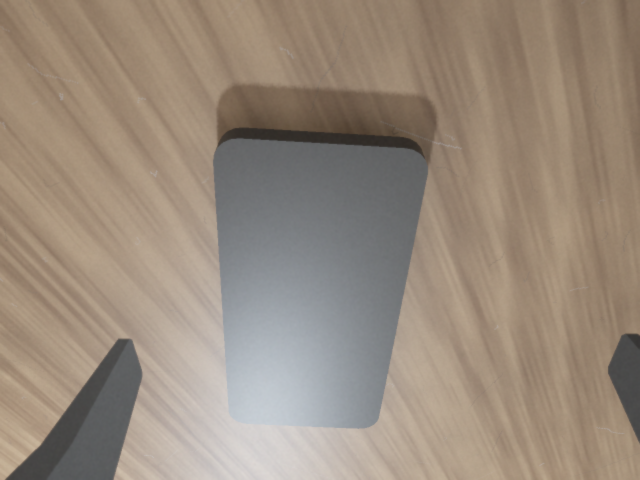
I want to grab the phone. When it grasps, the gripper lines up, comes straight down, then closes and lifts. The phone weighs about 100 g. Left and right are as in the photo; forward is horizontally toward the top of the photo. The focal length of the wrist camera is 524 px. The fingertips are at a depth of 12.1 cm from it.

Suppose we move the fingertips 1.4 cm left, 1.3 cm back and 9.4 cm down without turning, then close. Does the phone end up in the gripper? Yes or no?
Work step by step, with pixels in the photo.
Open fingertips: (178, 198) and (459, 194)
Their height above the table: 0.4 cm
Way in: clear.
The fingers overlap it by 0.6 cm from their tips.
Width at the pads: 7.9 cm
Once gripped, the pads press on it about 5° from head-on.
Weight: about 100 g
Center of mass: (311, 305), 5.7 cm horizontally from the middle of where it's gripped
The pads can hold that.
Answer: Yes
